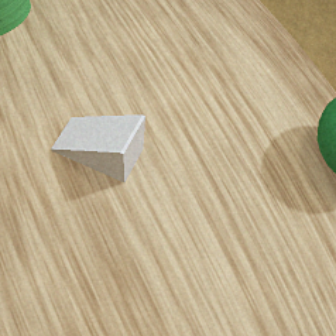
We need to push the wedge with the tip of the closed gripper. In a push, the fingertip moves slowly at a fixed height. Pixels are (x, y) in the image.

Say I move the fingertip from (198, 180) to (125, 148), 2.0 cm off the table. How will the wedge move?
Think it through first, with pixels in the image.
In the image, it goes mostly left.
The center of mass is at (106, 144). Projected to the push's height, it's at (105, 140).
The push's line passes through the center of mass.
Pushing left, through the center of mass, slides it with almost no turn.
Answer: It slides along with almost no turn.
